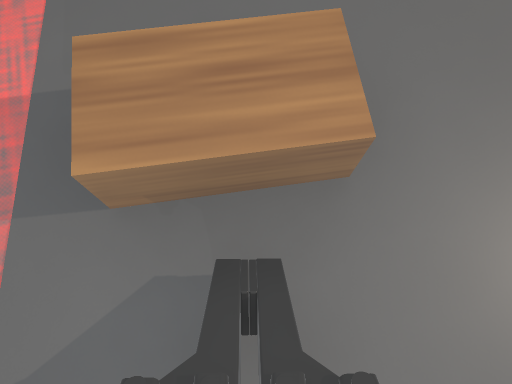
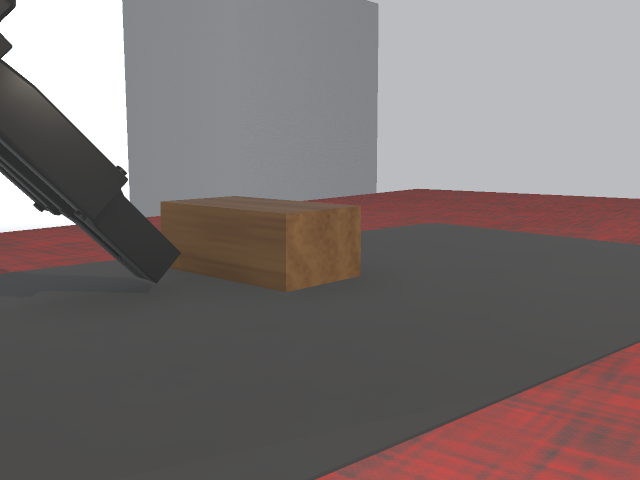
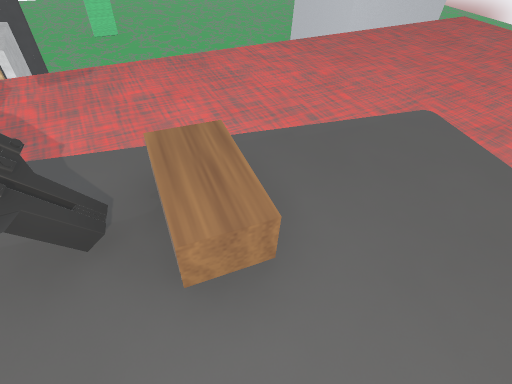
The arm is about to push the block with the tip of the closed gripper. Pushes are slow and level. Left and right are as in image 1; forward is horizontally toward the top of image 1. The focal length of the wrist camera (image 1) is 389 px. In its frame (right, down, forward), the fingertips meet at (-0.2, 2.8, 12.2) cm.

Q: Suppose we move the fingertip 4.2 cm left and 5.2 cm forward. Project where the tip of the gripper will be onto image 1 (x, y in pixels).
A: (133, 129)

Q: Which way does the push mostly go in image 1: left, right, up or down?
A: up

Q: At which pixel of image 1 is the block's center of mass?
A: (221, 112)

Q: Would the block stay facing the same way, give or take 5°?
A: No

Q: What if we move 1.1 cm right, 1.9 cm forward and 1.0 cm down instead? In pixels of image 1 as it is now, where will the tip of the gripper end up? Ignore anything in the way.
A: (280, 229)

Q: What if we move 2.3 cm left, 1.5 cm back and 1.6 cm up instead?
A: (161, 331)
